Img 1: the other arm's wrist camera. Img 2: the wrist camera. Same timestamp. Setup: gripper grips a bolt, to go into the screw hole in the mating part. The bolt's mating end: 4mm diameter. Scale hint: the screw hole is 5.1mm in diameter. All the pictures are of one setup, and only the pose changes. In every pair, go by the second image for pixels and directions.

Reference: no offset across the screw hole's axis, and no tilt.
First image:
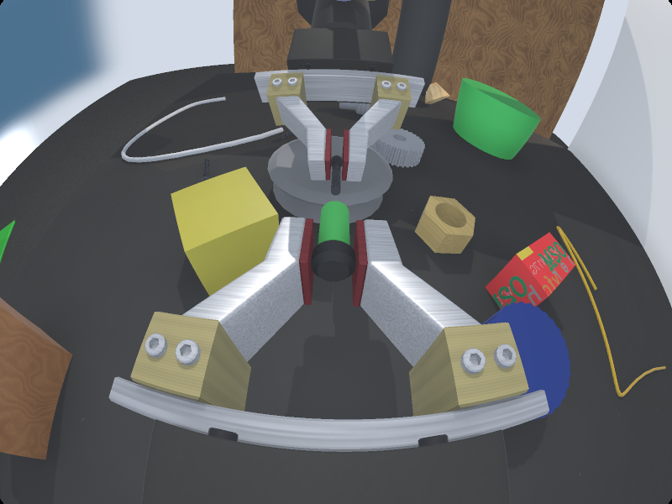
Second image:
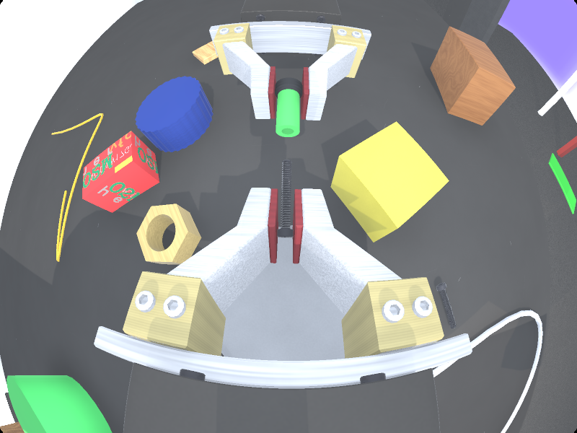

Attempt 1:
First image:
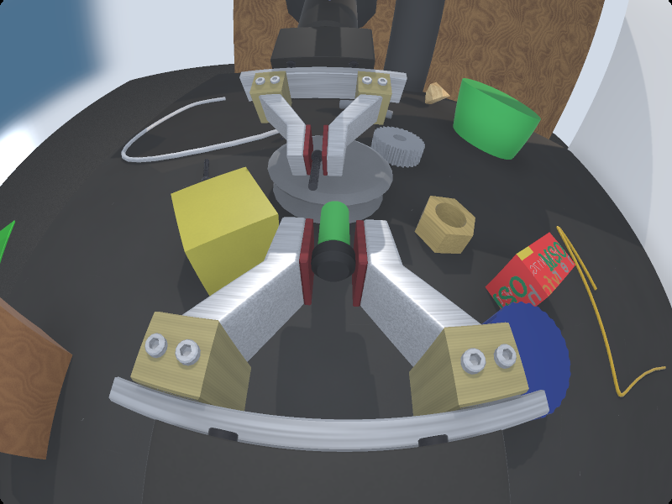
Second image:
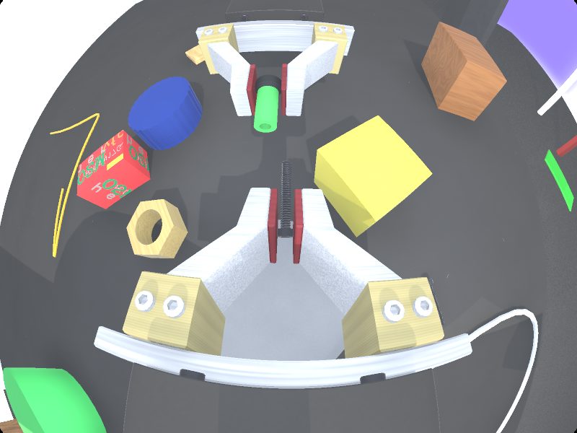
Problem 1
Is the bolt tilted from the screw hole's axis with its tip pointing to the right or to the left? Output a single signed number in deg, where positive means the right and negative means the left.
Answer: 0
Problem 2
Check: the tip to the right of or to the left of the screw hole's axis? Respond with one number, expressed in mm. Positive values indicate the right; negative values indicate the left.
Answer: 10
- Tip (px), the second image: (286, 162)
